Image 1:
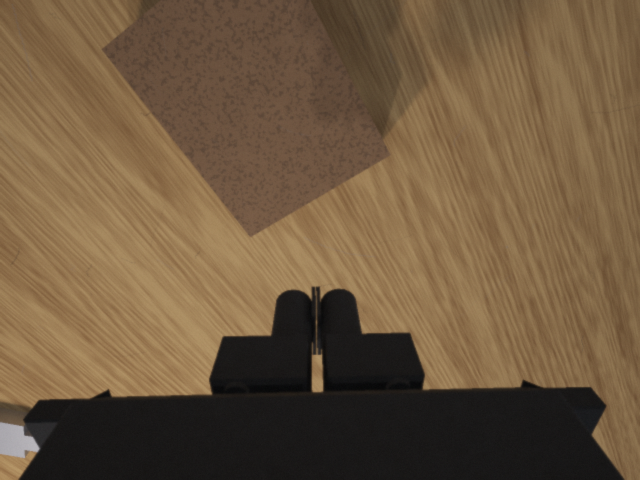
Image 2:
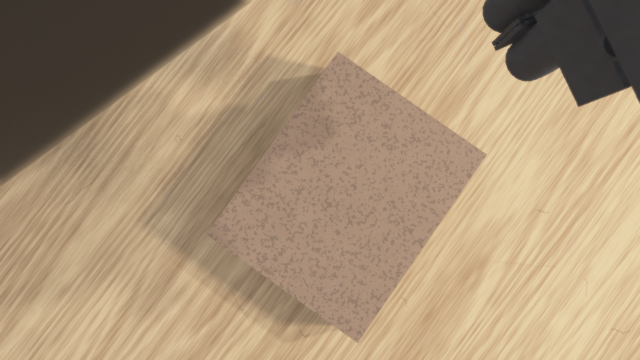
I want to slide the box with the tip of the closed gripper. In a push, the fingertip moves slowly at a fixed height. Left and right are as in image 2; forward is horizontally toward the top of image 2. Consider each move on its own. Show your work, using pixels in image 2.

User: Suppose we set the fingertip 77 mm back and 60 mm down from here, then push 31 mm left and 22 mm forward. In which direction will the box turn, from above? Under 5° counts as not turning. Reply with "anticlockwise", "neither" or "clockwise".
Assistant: Center of mass: (345, 194)
Path: (455, 272) to (380, 219)
The line of the push goes through the center of mass.
That leaves almost no lever to turn it.
Answer: neither

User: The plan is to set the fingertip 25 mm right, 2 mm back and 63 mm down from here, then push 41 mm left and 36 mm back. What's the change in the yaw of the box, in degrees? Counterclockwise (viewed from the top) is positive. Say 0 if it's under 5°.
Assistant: Center of mass: (345, 194)
Path: (506, 98) to (414, 179)
Looking along the push, its line passes 15 mm left of the center of mass.
Pushing on the left turns it clockwise.
Answer: -16
